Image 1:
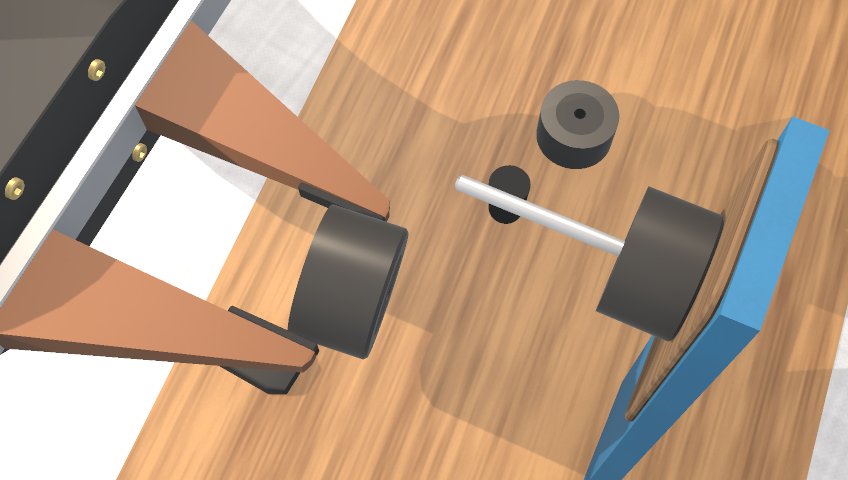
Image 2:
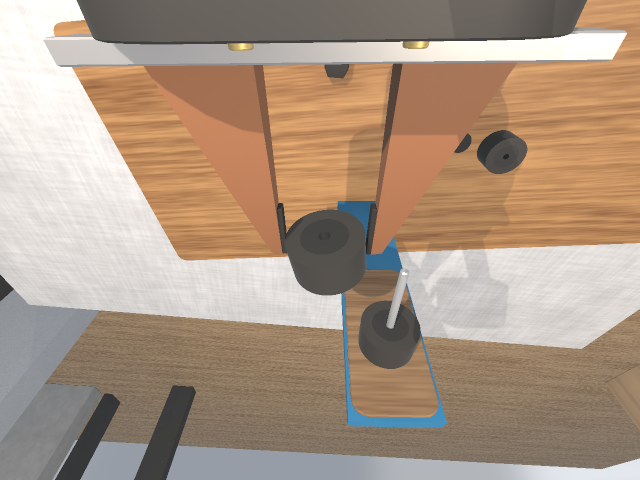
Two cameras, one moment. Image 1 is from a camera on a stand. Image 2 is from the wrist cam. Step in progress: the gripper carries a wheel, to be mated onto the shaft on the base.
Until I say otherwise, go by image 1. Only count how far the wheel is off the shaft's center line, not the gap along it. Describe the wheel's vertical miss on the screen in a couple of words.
Too far down
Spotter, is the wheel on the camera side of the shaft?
Yes
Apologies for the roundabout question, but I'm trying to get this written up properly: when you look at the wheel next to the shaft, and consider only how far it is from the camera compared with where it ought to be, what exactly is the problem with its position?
It's too close to the camera
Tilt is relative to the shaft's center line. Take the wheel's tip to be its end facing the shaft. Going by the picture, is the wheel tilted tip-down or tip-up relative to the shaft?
tip-up
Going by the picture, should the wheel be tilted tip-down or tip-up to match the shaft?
tip-down
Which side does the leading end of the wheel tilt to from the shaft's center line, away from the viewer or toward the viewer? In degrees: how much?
away, 8°
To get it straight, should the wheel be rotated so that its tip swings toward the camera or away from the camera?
Toward the camera
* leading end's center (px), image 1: (388, 294)
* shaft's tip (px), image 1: (456, 181)
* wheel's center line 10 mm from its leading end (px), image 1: (347, 281)
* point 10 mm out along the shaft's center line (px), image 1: (419, 166)
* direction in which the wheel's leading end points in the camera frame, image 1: [0.95, 0.31, -0.03]
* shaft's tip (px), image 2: (405, 270)
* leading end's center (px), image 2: (329, 265)
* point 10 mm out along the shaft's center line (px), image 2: (409, 254)
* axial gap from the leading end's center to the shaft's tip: 3 mm
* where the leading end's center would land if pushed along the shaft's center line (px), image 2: (329, 269)
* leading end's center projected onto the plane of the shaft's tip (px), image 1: (398, 299)
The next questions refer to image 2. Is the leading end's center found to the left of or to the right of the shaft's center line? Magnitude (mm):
left, 33 mm
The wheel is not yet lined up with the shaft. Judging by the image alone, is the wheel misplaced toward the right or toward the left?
Toward the left
